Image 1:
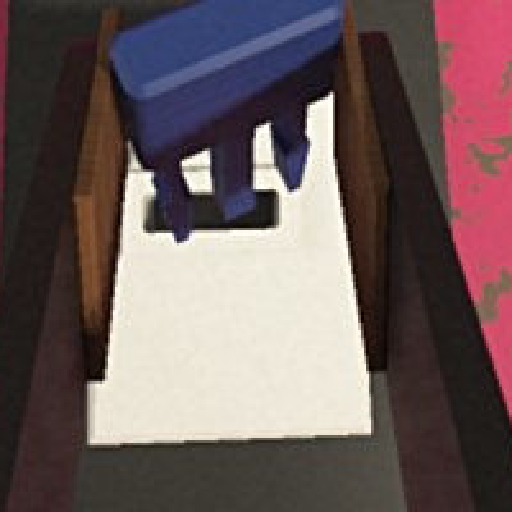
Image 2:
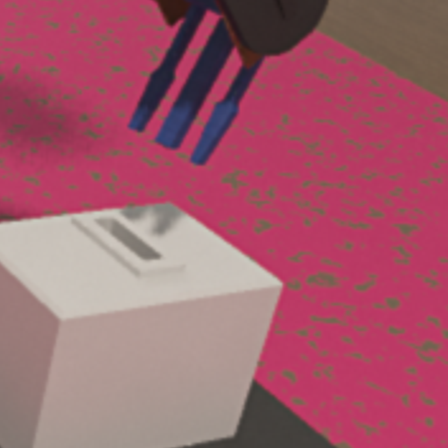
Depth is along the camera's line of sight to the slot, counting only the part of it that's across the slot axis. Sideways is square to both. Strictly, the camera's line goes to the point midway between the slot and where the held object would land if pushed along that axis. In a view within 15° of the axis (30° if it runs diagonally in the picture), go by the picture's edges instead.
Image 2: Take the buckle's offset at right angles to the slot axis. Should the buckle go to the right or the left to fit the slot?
It should go to the left.
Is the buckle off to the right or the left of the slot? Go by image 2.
It's off to the right.
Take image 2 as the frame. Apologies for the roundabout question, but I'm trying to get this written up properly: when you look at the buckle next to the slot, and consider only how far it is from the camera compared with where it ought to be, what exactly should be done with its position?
Move it farther from the camera
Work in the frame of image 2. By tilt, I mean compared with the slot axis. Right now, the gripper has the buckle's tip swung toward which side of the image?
Left
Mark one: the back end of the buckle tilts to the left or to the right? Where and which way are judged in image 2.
right
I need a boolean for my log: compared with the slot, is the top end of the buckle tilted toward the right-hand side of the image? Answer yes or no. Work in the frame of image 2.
yes
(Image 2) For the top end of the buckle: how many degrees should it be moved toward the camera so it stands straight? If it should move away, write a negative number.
+13°
